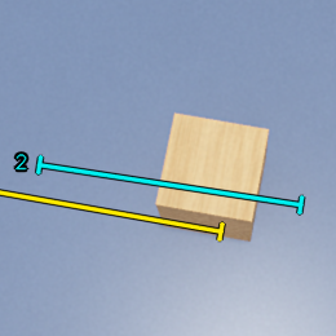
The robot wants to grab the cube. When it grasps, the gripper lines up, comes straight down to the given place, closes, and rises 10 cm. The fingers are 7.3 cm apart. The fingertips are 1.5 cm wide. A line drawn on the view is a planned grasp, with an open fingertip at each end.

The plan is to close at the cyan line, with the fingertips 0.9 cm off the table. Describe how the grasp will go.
It's held firmly, and lifts cleanly.
